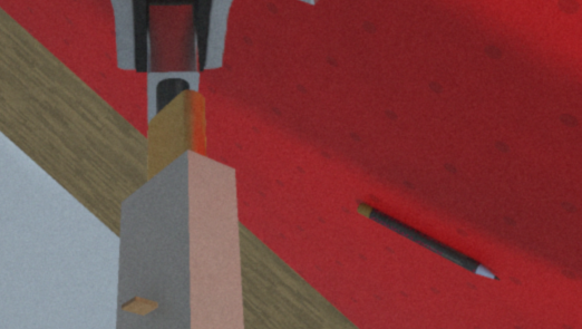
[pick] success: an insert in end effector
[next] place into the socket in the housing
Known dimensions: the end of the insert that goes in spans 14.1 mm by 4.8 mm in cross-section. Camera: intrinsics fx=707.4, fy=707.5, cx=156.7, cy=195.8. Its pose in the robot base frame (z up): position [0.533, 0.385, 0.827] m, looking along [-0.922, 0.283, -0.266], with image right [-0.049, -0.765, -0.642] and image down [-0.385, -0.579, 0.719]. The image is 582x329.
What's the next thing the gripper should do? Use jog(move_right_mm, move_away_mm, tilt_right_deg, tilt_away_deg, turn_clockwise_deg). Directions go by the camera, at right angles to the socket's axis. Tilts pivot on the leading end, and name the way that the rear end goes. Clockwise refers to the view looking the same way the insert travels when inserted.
jog(-0.6, 7.5, 2, 0, -34)

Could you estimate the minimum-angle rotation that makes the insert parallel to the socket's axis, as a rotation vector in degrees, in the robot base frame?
[2, 0, 0]

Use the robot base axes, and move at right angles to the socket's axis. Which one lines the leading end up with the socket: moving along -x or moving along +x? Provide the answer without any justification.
-x

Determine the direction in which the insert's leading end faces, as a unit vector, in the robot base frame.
[-0.16, 0.63, -0.76]

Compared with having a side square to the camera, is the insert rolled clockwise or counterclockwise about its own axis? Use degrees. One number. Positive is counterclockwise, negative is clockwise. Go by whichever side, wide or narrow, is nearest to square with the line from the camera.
-36

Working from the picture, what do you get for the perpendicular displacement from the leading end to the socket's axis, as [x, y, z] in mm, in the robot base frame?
[-7.4, -0.3, 1.3]
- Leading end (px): (175, 110)
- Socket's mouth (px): (172, 103)
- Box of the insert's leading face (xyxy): [150, 89, 202, 129]
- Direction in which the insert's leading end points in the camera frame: [0.01, -0.85, 0.53]
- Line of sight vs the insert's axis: 51 degrees
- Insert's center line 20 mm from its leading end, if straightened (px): (179, 201)
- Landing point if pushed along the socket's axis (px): (174, 79)
